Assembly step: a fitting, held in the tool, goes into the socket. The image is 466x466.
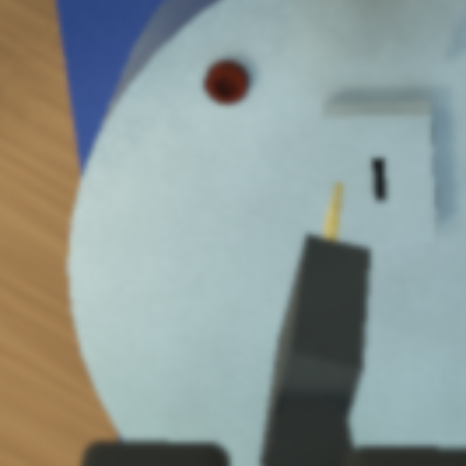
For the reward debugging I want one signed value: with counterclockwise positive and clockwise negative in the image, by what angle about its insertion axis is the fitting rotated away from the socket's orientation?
-17.1°
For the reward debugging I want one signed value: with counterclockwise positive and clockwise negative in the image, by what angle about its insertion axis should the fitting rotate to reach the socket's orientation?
17.1°
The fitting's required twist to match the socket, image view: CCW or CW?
CCW
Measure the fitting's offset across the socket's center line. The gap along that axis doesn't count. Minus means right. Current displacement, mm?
5 mm
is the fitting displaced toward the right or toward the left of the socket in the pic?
toward the left
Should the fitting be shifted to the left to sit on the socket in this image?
No
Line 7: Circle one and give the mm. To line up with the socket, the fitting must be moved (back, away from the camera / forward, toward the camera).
Back, away from the camera, 5 mm
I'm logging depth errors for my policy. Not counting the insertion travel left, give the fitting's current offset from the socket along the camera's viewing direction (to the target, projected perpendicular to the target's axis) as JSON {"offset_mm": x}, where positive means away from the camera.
{"offset_mm": -5}
